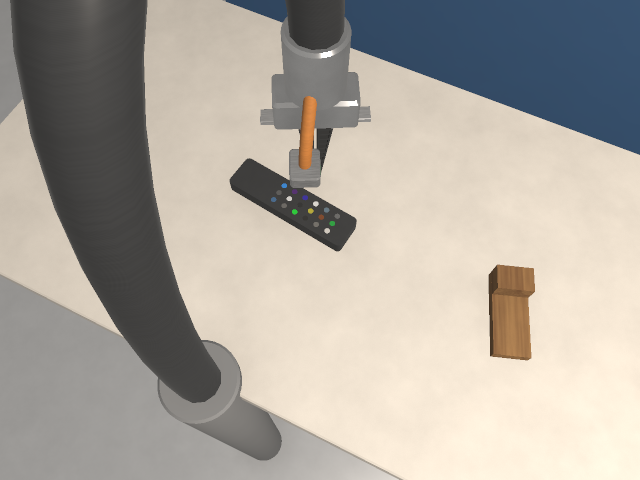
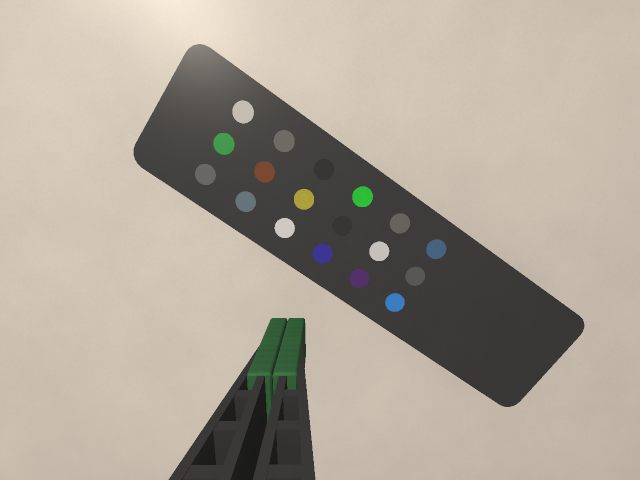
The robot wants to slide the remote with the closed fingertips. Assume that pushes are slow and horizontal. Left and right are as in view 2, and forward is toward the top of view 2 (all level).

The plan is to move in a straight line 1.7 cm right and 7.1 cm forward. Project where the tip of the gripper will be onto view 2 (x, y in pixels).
(332, 153)

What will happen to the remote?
It slides, and turns clockwise by about 30° (seen from above).

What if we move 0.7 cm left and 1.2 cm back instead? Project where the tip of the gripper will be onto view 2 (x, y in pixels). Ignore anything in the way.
(271, 365)

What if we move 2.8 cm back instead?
(289, 399)

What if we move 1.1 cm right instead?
(316, 337)

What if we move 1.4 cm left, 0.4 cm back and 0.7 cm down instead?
(258, 338)

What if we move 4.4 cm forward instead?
(286, 227)
